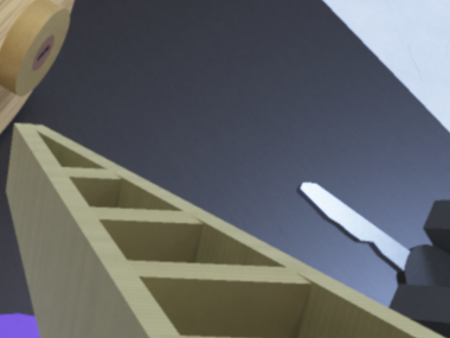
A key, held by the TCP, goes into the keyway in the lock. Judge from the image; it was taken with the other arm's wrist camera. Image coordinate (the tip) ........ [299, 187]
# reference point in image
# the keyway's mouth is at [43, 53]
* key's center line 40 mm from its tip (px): [432, 283]
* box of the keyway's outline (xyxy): [36, 43, 49, 62]
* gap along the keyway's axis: 79.4 mm
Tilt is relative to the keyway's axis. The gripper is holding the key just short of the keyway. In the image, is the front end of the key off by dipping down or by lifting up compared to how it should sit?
up
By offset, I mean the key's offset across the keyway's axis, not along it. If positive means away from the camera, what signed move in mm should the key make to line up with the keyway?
+3.5 mm
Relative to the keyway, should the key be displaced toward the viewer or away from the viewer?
Away from the viewer
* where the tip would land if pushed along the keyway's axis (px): [41, 48]
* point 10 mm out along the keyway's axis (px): [71, 68]
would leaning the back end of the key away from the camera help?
no
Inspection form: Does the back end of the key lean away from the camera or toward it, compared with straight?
The back end leans 17° away from the camera.
